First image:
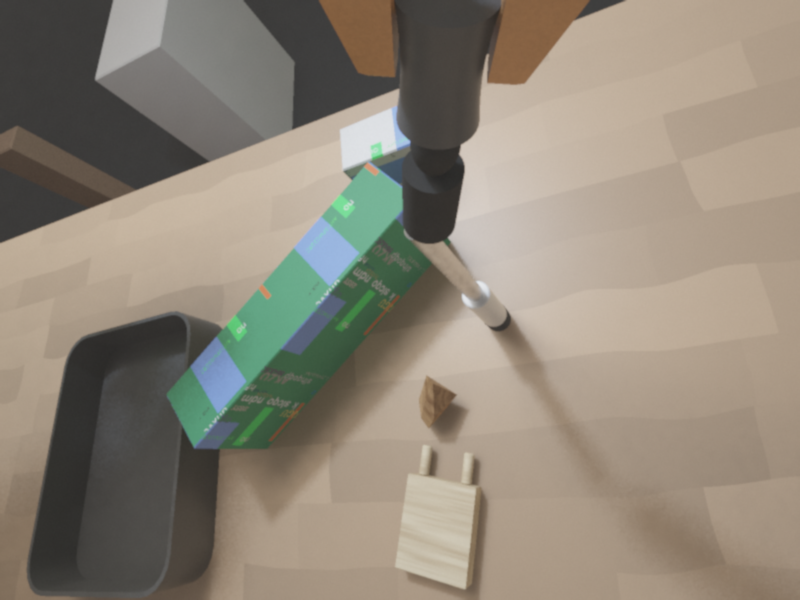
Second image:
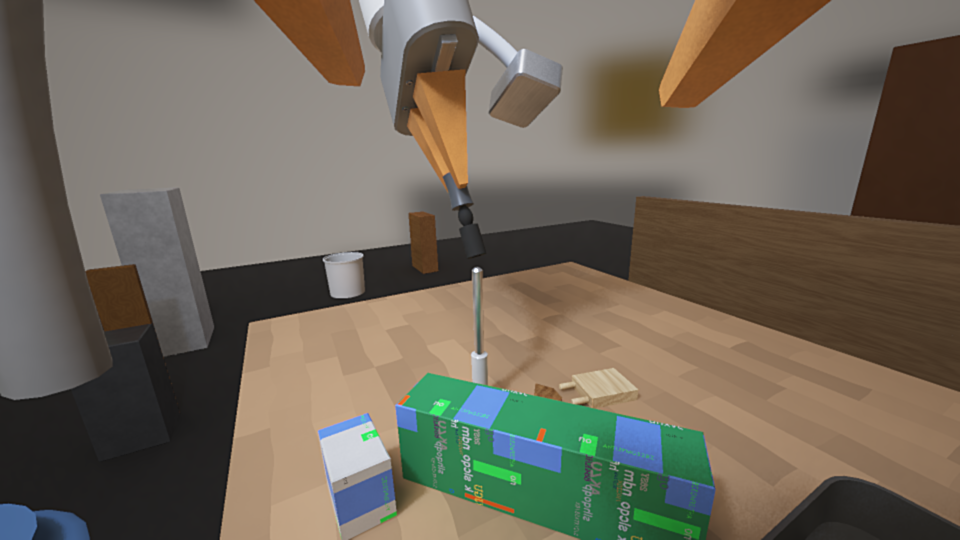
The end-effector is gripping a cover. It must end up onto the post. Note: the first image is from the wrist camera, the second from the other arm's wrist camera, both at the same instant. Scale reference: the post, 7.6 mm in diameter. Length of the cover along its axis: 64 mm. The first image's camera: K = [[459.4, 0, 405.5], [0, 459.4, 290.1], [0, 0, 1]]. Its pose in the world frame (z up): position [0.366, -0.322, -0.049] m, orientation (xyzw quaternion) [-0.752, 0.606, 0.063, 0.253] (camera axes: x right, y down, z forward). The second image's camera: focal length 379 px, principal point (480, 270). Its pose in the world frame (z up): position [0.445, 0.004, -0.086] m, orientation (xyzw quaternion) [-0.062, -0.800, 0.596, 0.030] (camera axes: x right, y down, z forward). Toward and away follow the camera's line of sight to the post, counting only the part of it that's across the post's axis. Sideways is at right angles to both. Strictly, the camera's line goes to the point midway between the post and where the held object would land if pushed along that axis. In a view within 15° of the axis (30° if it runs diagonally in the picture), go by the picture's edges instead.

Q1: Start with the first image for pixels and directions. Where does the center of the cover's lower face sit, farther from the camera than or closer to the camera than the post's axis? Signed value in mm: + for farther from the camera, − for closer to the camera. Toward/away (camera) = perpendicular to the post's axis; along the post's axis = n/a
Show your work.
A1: The first image: bottom at (429, 221), post at (413, 225)
The second image: bottom at (476, 256), post at (476, 268)
Let g be the gap along the axis, d the offset away from the first image's camera, and s the offset to the right in the first image
s ≈ 4.2 mm
In the first image it looks -2.2 mm out along the axis: 0.57 g + 0.82 d - 0.02 s = -2.2
In the second image it looks 8.8 mm out along the axis: 0.96 g - 0.24 d + 0.15 s = 8.8
Solving: g = 6.7 mm, d = -7.2 mm
Final answer: -7.2
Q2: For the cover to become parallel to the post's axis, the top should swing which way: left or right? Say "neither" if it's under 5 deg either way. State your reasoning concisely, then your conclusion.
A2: Bottom at (429, 221)
50 mm back along its center line: (441, 68)
If it were straight, that would be at (332, 105)
The difference has a component of 106.9 px right
At about 5.59 px/mm, that's 106.9 / 5.59 = 19.1 mm
Its top leans asin(19.1 / 50) = 22° that way, so its bottom points left
Final answer: left
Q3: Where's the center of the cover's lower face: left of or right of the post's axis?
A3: right
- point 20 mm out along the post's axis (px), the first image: (383, 193)
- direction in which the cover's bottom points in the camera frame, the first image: [0.00, 0.42, 0.91]
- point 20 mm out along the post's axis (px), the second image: (476, 240)
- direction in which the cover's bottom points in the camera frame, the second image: [0.27, 0.96, -0.05]
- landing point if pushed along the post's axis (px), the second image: (477, 264)
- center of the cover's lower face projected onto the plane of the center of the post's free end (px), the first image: (437, 231)
